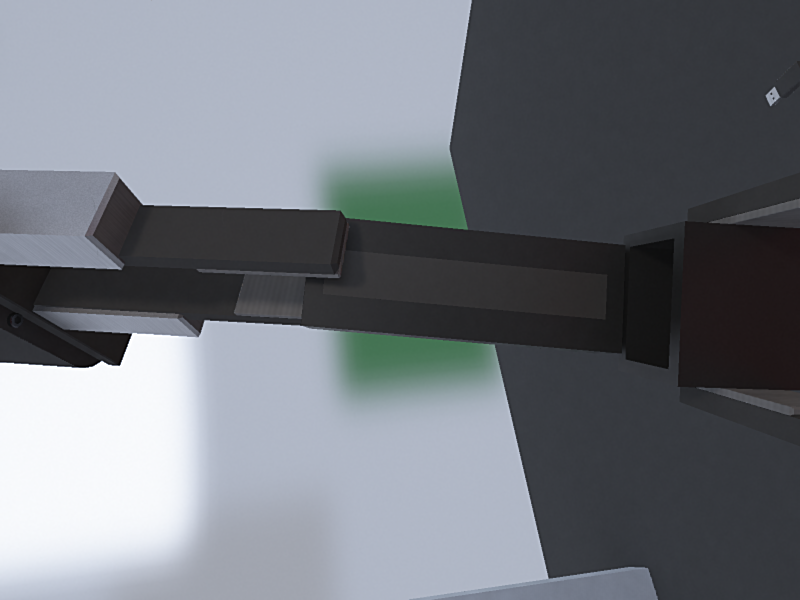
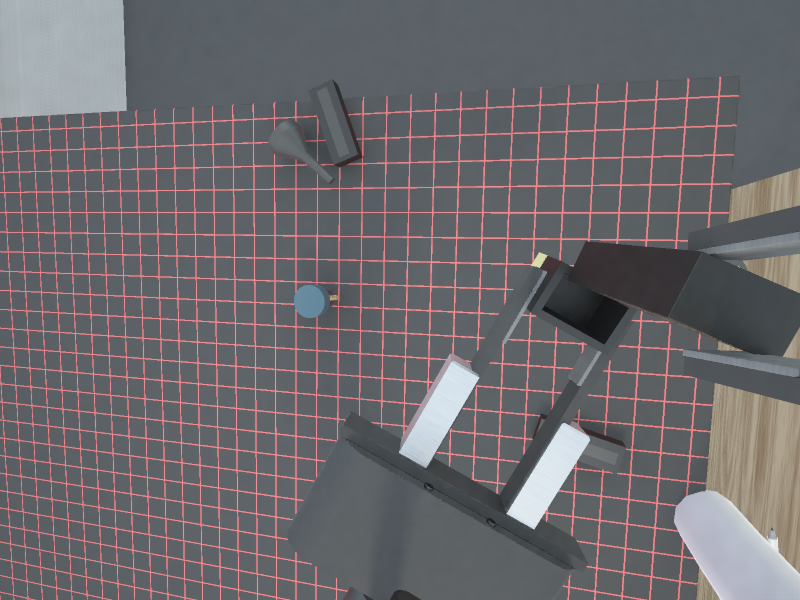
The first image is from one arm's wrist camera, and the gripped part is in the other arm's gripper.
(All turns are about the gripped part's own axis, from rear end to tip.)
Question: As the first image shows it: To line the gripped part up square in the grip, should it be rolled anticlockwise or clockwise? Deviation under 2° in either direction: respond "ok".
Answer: anticlockwise
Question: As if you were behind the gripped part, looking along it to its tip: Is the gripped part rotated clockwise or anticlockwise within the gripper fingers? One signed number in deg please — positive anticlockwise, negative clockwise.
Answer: -21
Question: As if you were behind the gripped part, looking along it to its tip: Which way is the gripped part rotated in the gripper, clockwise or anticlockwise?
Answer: clockwise
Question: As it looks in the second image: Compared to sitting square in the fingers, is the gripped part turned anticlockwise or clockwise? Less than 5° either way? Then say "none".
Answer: clockwise
